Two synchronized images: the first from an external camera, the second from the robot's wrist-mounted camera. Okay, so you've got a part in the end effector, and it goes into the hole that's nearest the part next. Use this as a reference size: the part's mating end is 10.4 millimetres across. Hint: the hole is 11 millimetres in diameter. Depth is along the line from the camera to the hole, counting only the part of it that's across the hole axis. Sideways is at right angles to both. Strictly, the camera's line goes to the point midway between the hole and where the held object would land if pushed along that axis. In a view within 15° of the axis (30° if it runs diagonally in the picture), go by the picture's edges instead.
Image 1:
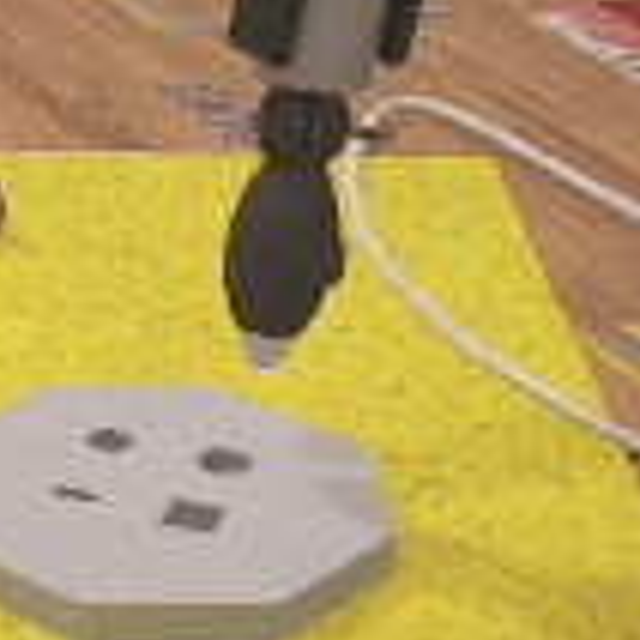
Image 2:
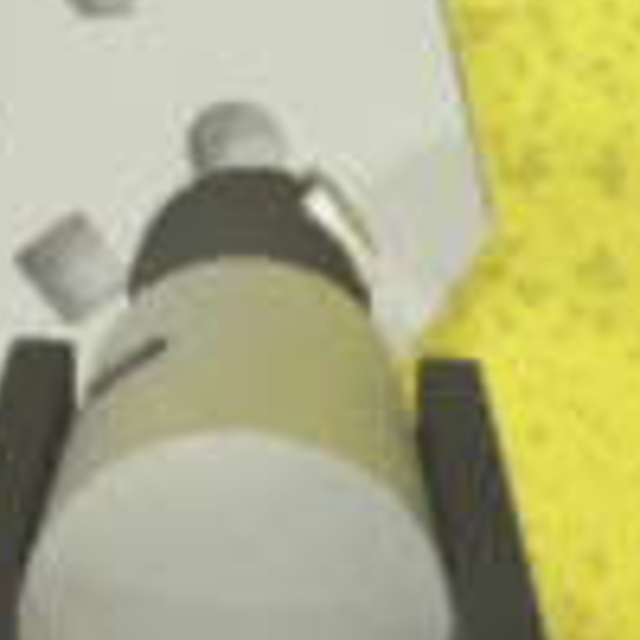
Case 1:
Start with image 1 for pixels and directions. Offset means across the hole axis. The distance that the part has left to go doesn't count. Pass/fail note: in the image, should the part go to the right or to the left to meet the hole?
To the left
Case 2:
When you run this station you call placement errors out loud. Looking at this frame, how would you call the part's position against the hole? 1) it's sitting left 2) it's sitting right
2
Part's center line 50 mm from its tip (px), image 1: x=305, y=105
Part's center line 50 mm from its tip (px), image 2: x=245, y=393
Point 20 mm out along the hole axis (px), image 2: x=201, y=209
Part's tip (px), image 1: x=262, y=365
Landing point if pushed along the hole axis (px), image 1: x=252, y=458
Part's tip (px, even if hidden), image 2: x=252, y=231
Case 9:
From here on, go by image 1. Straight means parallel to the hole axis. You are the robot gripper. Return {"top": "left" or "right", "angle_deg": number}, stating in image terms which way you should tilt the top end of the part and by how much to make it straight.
{"top": "left", "angle_deg": 3}
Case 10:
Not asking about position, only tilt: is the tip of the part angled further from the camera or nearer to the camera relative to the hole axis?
Nearer
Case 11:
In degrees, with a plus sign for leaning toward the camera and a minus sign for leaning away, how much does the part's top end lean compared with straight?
-10°
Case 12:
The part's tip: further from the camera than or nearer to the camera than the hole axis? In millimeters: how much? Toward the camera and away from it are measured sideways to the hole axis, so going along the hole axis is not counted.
Further, 1.9 mm
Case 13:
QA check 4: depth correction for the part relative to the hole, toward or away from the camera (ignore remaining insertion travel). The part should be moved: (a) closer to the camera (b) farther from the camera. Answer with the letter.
a
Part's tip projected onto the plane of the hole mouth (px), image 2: x=282, y=171
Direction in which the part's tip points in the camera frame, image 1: [-0.09, 0.90, 0.43]
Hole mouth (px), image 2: x=235, y=152
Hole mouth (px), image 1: x=225, y=460
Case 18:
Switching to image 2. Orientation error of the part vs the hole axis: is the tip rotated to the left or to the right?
Left
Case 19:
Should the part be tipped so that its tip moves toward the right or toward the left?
Its tip should move toward the right.
